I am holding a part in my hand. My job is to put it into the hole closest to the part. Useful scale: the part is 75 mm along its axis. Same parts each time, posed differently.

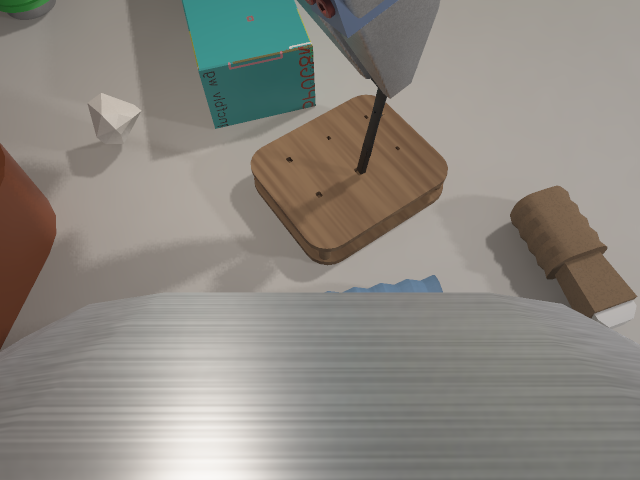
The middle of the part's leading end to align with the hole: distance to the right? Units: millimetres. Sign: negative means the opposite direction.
-0.8
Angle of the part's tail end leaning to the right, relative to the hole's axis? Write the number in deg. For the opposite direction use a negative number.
+8.1
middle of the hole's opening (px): (359, 170)

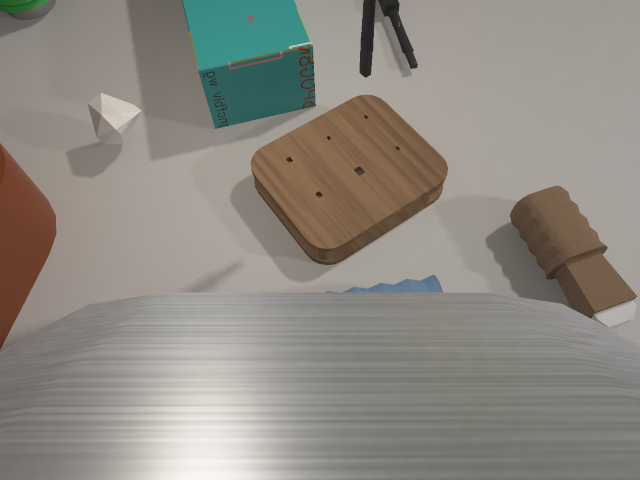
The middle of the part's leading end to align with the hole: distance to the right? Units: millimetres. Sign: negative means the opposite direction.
0.0
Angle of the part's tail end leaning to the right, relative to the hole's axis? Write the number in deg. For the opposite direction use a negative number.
0.0
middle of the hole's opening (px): (359, 170)

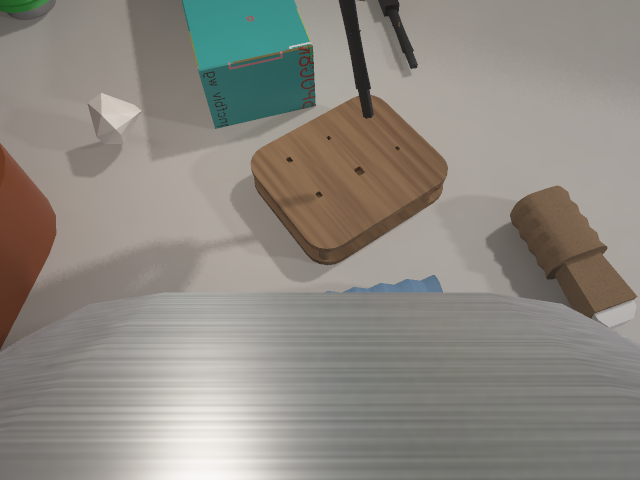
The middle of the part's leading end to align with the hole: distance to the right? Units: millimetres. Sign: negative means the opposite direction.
-2.3
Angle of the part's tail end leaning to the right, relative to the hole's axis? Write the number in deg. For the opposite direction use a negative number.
-13.1
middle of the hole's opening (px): (359, 170)

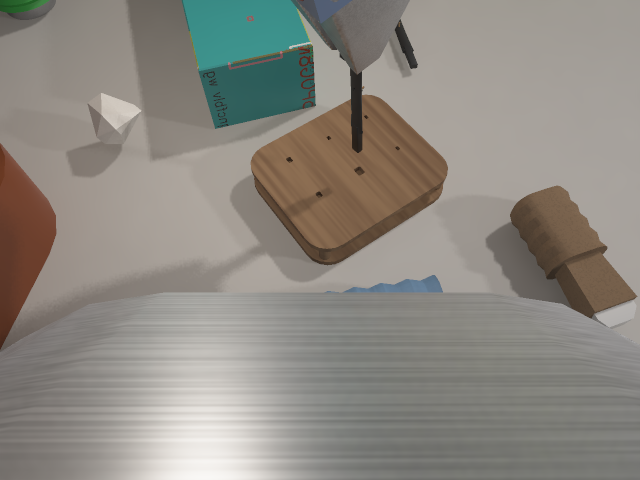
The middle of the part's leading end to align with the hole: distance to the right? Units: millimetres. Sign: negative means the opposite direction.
+1.3
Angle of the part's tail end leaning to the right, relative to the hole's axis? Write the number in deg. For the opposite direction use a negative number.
-2.7
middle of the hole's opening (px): (359, 170)

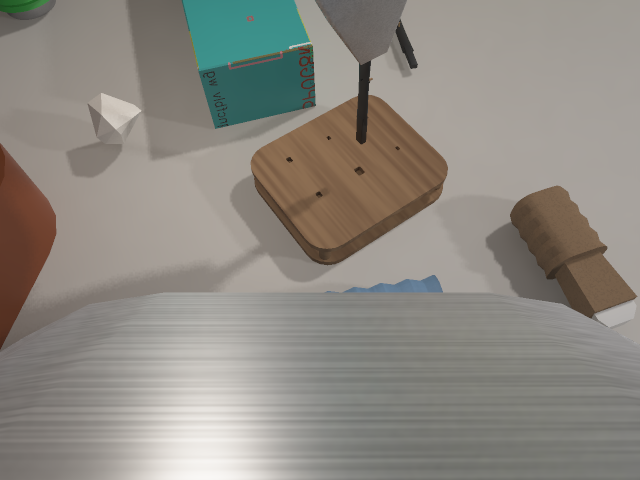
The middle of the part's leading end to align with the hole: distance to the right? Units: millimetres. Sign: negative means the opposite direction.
0.0
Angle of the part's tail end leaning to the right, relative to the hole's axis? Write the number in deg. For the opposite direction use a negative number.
-0.4
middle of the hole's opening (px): (359, 170)

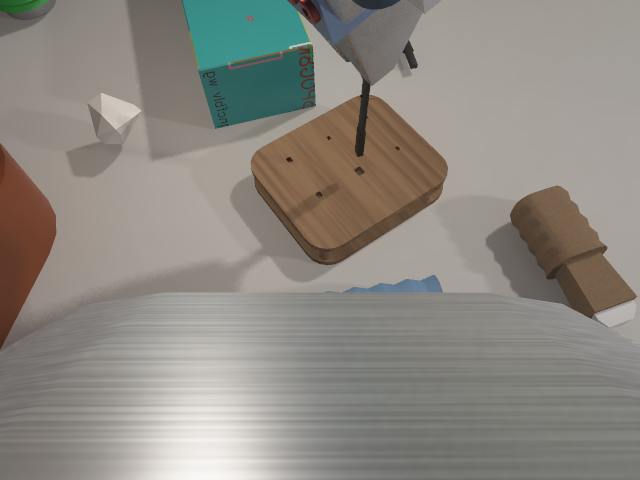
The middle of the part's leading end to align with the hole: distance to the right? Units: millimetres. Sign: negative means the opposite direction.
+0.5
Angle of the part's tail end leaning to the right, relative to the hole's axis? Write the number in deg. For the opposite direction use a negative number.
+1.8
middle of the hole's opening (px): (359, 170)

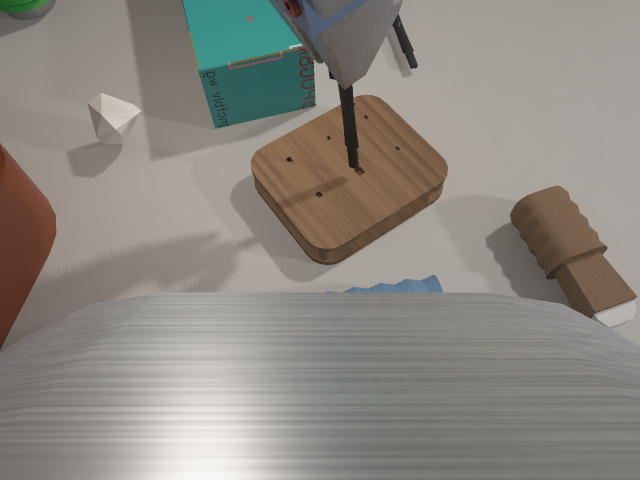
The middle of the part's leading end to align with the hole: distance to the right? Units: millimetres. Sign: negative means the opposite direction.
+2.3
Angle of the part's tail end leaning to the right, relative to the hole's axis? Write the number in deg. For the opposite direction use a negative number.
-6.4
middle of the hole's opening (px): (359, 170)

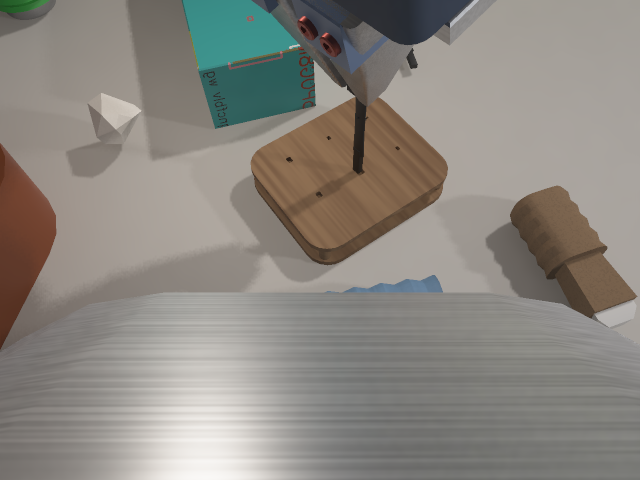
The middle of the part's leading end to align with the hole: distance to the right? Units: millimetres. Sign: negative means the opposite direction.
+0.8
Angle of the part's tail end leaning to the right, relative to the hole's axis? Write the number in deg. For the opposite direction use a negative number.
-0.1
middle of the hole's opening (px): (359, 170)
